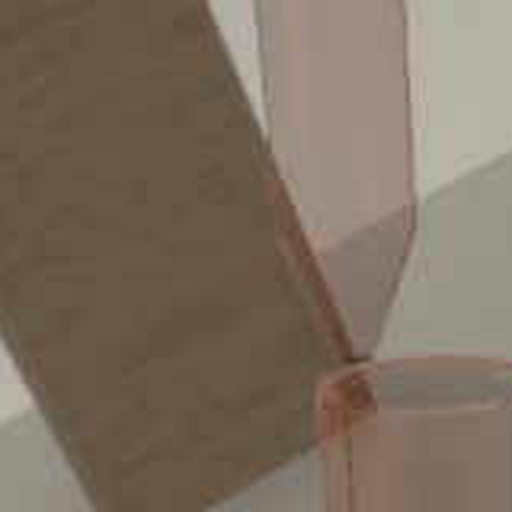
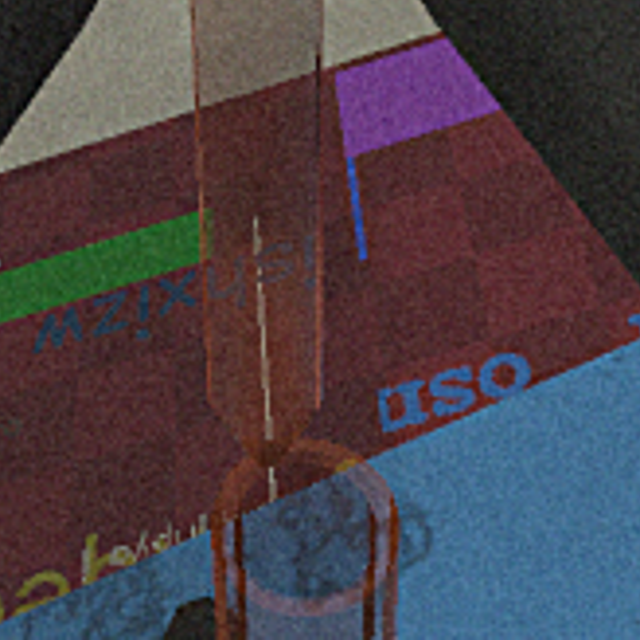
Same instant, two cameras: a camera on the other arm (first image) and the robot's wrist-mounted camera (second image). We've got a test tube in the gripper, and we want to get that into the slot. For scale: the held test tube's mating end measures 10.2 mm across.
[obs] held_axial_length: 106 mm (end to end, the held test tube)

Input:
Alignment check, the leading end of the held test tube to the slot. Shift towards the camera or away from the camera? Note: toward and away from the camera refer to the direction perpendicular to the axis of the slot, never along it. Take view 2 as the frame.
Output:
Towards
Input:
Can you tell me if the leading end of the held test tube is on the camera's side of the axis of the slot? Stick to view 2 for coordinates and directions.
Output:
No
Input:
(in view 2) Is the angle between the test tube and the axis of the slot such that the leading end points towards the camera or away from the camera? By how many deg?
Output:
3° towards
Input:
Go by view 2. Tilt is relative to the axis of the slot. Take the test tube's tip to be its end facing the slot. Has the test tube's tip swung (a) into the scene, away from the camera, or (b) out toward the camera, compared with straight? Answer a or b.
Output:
b
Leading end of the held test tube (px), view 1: (356, 359)
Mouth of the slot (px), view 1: (431, 382)
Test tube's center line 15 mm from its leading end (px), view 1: (340, 142)
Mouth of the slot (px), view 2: (305, 523)
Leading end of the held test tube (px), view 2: (266, 456)
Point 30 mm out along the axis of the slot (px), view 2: (303, 303)
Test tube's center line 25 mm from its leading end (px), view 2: (262, 263)
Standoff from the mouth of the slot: 0.9 mm
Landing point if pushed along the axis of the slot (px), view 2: (266, 463)
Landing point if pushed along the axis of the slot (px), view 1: (356, 372)
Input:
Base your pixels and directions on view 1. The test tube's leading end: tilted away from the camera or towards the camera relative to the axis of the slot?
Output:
Towards
